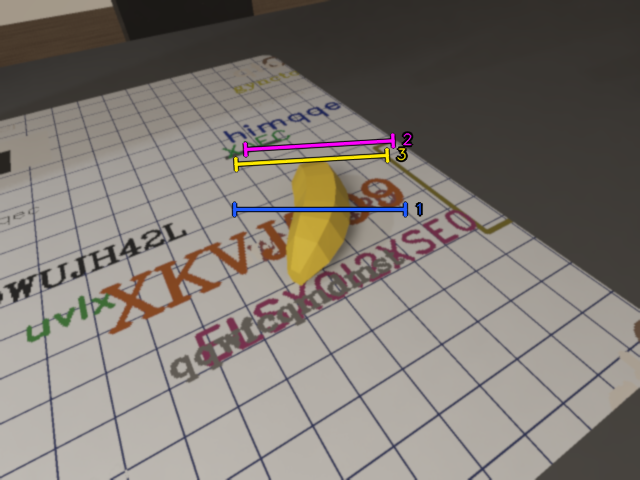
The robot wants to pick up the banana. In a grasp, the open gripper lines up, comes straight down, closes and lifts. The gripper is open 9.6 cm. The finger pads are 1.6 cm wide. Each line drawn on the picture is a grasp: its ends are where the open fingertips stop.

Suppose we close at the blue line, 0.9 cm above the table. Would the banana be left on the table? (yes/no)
no
